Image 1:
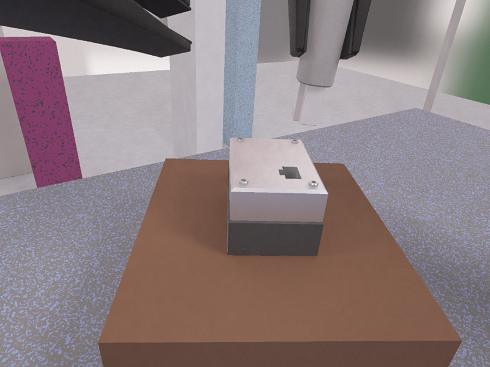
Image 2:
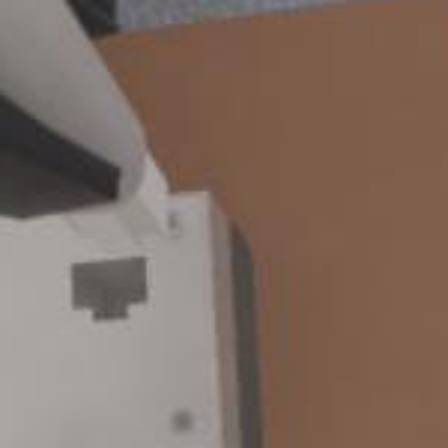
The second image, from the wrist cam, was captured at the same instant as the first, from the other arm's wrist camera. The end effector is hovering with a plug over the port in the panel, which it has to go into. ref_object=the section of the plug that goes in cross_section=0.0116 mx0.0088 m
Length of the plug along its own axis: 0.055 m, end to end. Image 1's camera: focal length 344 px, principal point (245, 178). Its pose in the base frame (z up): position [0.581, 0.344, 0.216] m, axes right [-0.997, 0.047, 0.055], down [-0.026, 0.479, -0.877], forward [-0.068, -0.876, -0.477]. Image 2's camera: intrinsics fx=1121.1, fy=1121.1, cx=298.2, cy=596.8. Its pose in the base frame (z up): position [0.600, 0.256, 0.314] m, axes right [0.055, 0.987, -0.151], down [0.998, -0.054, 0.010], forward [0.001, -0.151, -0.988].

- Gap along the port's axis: 29.6 mm
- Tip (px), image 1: (305, 120)
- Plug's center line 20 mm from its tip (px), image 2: (69, 142)
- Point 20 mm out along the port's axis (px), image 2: (63, 245)
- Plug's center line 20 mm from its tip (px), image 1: (316, 68)
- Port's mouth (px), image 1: (291, 172)
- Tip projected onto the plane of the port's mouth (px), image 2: (182, 275)

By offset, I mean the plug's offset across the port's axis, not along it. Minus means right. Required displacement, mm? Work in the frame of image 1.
2.9 mm

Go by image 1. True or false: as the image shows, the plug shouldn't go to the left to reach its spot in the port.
False
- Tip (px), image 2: (124, 212)
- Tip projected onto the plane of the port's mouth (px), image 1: (296, 185)

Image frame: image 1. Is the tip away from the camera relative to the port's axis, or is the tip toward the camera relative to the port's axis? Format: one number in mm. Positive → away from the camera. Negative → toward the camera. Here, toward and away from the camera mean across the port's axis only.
-11.6
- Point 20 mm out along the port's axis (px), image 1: (296, 132)
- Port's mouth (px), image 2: (109, 283)
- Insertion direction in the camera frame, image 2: [0.15, -0.01, 0.99]
